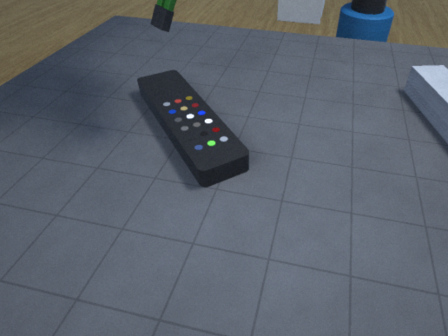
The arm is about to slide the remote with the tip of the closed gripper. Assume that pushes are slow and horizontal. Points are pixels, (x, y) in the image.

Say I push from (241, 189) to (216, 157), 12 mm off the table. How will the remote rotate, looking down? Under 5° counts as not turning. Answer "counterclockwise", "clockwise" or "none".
none
